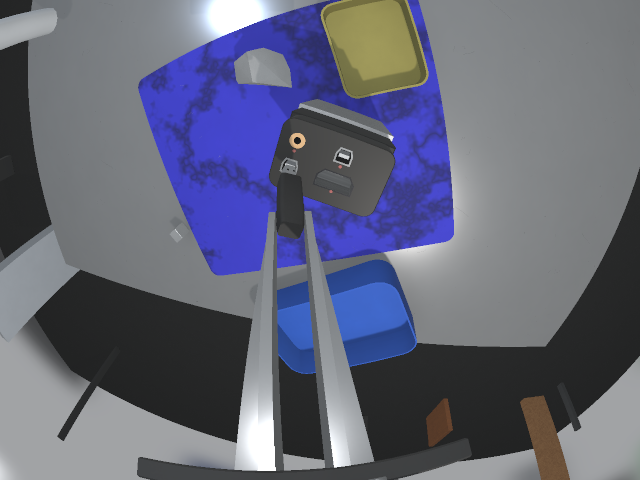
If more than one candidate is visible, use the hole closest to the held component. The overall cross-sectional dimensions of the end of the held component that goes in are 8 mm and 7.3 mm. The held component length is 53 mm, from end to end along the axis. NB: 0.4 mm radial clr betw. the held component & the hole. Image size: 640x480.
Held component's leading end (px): [289, 170]
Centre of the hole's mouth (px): [289, 166]
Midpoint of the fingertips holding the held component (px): [290, 218]
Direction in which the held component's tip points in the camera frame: [-0.09, -0.69, 0.72]
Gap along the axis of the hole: 10.4 mm
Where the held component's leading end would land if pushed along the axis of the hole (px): [292, 165]
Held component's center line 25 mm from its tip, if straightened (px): [278, 183]
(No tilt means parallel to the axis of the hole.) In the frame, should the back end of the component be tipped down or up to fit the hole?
up
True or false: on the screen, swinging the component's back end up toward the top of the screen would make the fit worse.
False
